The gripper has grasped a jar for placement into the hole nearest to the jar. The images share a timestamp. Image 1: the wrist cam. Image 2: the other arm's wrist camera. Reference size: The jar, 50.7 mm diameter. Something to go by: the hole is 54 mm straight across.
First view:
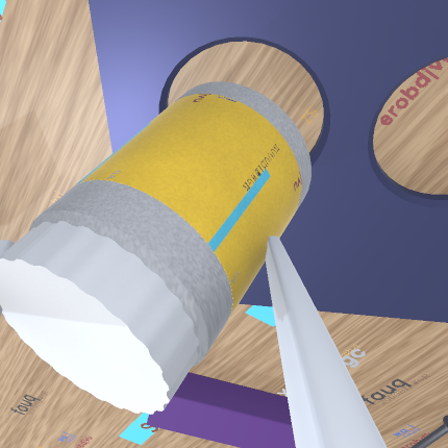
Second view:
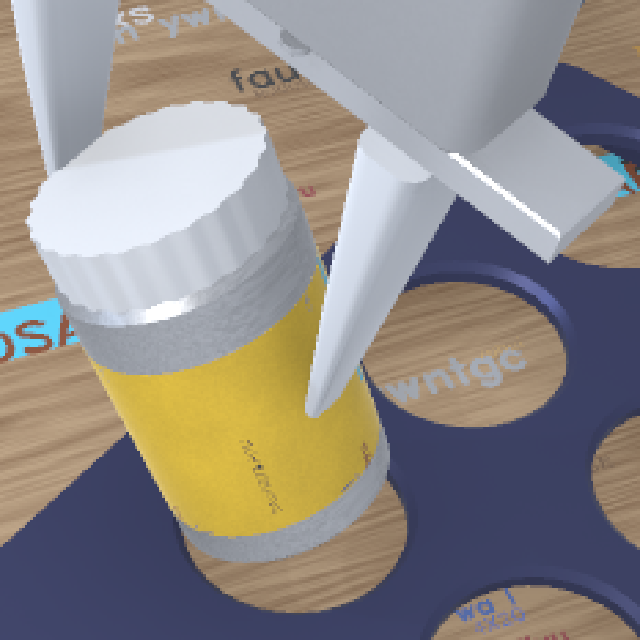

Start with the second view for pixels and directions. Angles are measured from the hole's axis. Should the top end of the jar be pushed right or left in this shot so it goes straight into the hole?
Right.

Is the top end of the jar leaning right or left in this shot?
Left.

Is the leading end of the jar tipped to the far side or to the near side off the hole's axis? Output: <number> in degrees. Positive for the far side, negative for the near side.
-10.1

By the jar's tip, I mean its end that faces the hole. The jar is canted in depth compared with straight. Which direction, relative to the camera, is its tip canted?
Toward the camera
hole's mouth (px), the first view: (243, 123)
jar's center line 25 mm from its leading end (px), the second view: (247, 402)
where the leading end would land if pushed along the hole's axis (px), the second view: (285, 523)

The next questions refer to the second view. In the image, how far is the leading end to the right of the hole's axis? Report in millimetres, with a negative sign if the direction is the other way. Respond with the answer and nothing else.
-2.4
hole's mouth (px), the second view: (295, 513)
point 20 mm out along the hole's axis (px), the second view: (295, 458)
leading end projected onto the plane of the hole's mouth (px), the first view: (242, 133)
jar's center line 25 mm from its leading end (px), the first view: (200, 198)

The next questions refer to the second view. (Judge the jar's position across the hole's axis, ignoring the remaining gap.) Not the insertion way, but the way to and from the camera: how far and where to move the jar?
2.9 mm farther from the camera

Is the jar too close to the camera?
Yes.
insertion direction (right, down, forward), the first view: [0.11, -0.62, 0.78]
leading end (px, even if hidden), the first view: (238, 153)
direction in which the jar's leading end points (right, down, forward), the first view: [0.46, -0.60, 0.65]
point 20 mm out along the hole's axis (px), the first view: (237, 154)
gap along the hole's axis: 13.3 mm
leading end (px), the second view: (285, 487)

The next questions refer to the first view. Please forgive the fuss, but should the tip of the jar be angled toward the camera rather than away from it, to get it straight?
No
